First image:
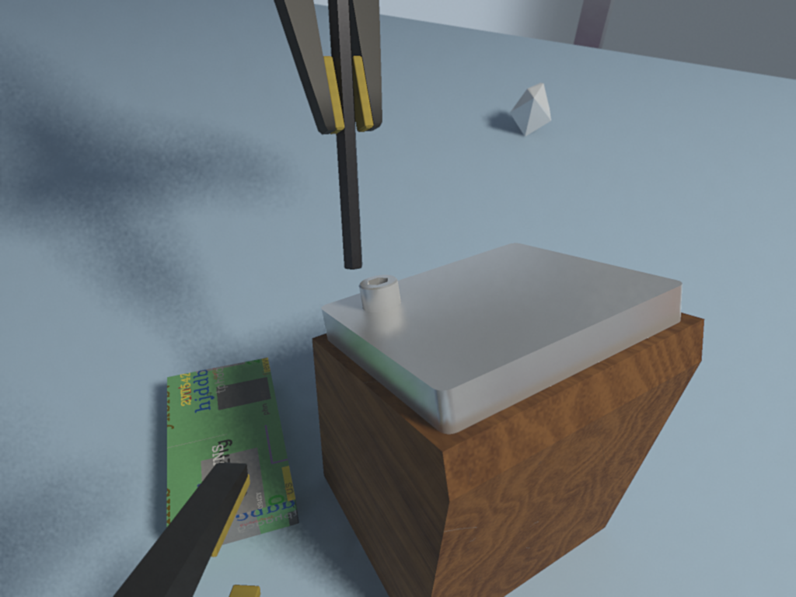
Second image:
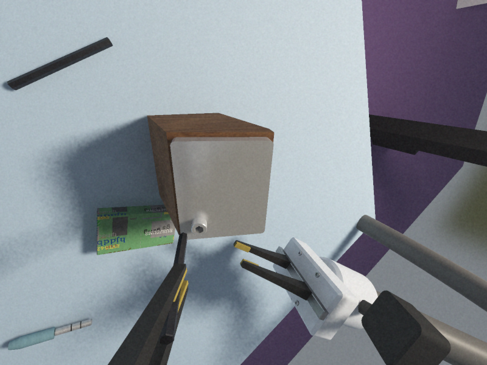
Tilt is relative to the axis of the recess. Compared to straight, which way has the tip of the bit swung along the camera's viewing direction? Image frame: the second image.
Away from the camera
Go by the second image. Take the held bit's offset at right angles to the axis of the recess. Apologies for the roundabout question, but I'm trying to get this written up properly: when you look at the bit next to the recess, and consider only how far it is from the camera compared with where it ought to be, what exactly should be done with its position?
Move it closer to the camera
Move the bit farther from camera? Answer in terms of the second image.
No
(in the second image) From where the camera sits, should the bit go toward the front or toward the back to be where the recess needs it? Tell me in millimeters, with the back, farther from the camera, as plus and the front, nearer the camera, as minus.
-3 mm
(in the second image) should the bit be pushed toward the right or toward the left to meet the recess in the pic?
toward the right
